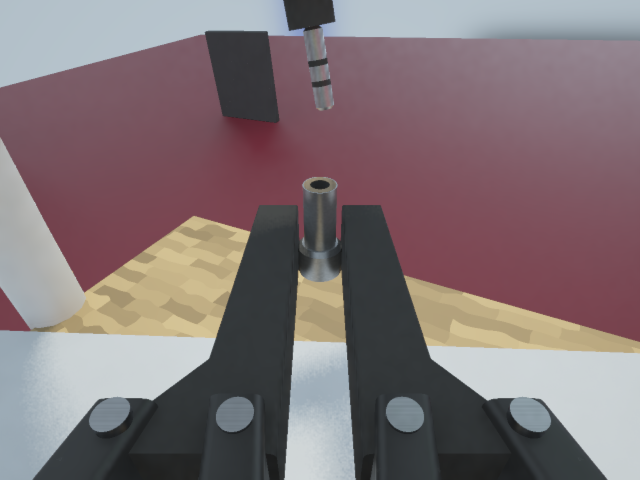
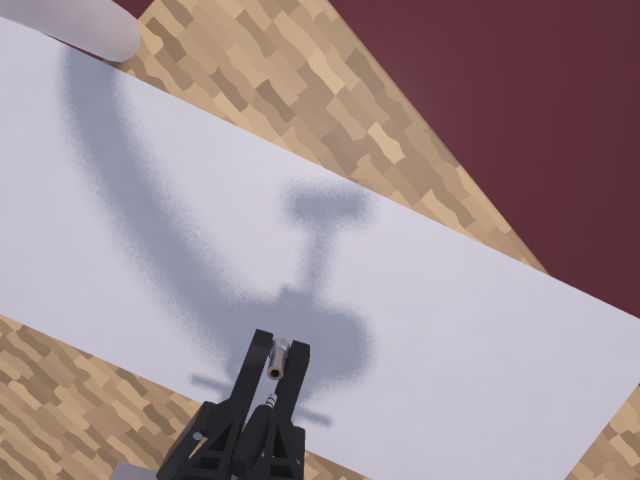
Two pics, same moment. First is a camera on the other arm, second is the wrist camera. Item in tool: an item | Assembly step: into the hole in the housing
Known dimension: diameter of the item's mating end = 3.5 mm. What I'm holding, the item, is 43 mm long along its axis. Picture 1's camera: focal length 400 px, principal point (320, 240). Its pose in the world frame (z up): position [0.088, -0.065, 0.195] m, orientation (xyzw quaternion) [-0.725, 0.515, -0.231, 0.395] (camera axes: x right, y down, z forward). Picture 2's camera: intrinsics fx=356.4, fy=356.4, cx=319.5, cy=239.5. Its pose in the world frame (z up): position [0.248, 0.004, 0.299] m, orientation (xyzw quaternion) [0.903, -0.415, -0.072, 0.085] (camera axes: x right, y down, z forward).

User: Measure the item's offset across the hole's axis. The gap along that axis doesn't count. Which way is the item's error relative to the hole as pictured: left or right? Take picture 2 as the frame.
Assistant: Right
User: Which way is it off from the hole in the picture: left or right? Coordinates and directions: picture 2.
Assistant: Right
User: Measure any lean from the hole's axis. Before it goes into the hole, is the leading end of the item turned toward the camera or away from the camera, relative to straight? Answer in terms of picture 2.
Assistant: away
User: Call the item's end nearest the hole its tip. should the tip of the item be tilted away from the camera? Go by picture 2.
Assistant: no
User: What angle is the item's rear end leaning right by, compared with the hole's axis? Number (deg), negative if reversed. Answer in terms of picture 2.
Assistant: -8.6
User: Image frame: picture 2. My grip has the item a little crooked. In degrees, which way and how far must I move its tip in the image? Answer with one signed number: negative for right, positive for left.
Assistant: 8.6°
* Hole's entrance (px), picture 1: (319, 184)
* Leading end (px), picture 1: (325, 108)
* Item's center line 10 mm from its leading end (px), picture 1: (316, 51)
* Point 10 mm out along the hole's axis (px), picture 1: (319, 139)
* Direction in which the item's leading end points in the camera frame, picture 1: [0.17, 0.87, 0.46]
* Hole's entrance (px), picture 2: (275, 373)
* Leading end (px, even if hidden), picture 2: (273, 396)
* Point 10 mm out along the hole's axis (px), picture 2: (272, 387)
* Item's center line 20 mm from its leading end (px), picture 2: (259, 424)
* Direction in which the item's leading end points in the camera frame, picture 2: [0.11, -0.05, 0.99]
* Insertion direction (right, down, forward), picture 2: [-0.01, -0.24, 0.97]
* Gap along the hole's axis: 16.0 mm
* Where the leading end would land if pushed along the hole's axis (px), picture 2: (277, 373)
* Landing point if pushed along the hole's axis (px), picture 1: (324, 183)
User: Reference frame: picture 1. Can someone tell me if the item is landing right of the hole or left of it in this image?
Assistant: It's landing right of it.
